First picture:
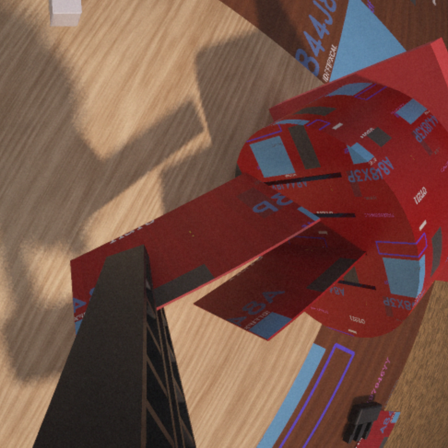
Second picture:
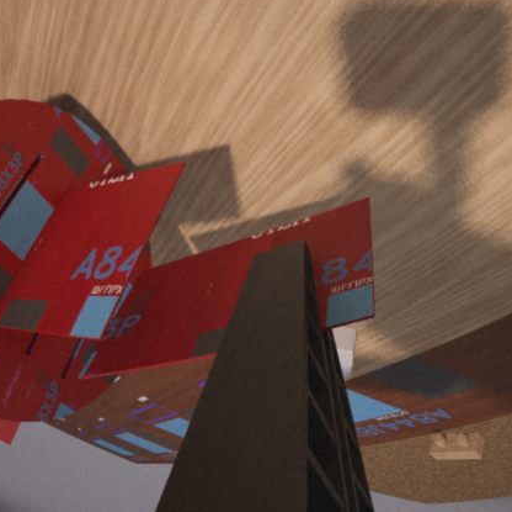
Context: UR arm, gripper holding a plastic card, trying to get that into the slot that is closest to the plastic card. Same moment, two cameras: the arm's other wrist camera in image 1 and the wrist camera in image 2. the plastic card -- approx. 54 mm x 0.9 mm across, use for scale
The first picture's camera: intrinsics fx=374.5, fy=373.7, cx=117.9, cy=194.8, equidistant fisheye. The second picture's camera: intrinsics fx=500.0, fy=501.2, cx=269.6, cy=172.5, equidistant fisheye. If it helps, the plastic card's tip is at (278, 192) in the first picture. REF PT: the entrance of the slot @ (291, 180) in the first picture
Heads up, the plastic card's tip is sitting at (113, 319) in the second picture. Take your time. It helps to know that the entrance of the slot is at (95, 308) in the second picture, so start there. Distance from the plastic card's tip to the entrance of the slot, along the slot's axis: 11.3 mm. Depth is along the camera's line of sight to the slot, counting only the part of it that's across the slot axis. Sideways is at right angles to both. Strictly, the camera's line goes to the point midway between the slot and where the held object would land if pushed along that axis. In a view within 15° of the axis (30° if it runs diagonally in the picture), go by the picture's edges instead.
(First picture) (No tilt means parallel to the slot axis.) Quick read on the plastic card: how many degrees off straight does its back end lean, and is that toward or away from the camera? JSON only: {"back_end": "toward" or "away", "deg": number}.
{"back_end": "away", "deg": 14}

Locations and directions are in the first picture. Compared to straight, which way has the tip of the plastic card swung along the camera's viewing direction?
Toward the camera

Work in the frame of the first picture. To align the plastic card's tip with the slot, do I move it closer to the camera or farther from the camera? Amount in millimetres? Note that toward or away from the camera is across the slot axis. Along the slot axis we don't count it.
3.7 mm farther

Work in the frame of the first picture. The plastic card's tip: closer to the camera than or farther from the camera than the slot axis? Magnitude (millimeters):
3.7 mm closer

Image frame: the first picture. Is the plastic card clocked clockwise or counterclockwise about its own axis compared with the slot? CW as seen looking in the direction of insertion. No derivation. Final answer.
Clockwise

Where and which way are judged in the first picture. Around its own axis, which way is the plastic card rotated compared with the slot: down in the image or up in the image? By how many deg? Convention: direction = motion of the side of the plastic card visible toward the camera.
17° down
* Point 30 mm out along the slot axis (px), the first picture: (237, 216)
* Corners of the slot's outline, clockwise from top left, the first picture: (253, 183), (339, 172), (341, 177), (254, 187)
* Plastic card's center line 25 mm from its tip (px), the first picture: (222, 222)
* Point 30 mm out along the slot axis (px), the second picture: (158, 310)
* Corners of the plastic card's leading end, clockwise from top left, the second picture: (140, 273), (141, 275), (81, 376), (79, 374)
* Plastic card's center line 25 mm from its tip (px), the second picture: (175, 303)
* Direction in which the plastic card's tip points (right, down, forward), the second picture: [-0.89, 0.33, 0.30]
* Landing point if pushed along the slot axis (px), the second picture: (91, 318)
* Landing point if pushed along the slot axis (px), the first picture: (297, 179)

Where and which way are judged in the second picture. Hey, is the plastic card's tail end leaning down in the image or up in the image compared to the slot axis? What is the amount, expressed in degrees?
12° up
